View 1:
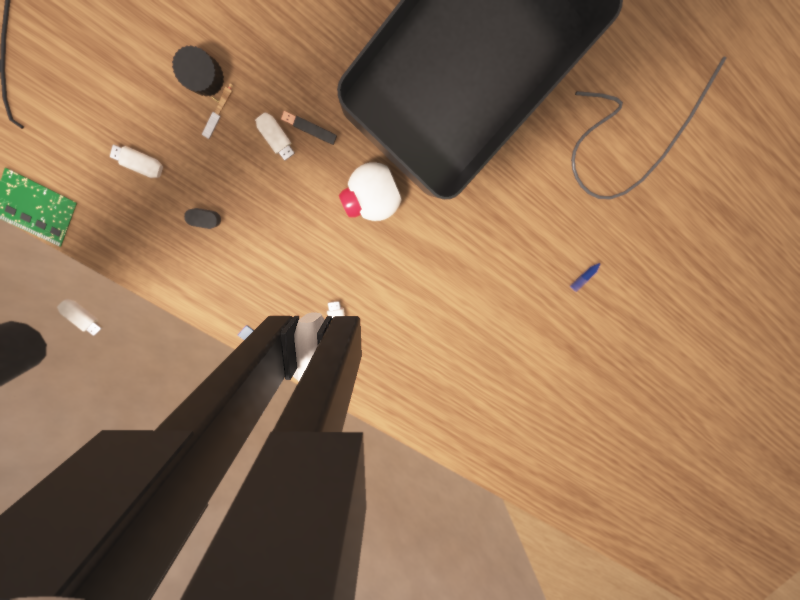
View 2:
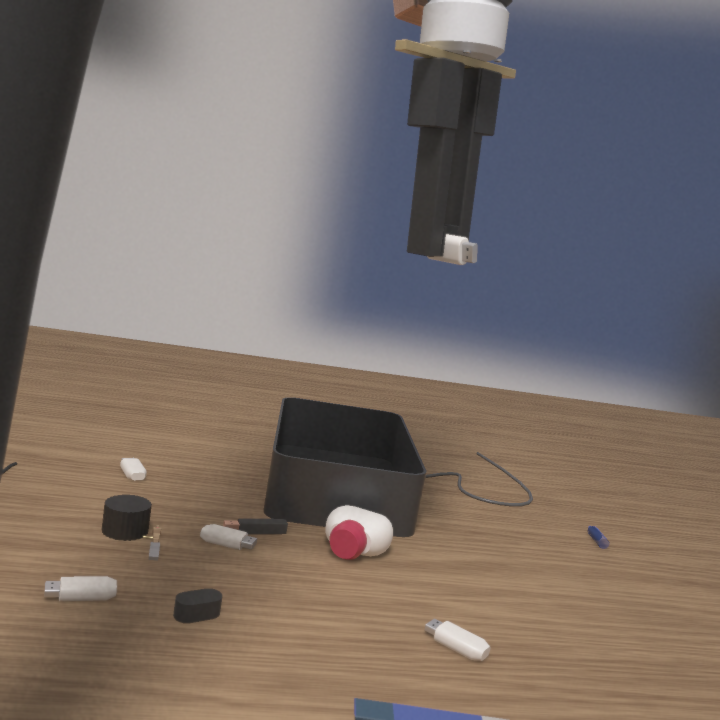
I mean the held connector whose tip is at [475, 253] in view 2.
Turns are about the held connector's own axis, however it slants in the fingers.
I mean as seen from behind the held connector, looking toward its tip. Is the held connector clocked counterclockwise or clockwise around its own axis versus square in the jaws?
Clockwise
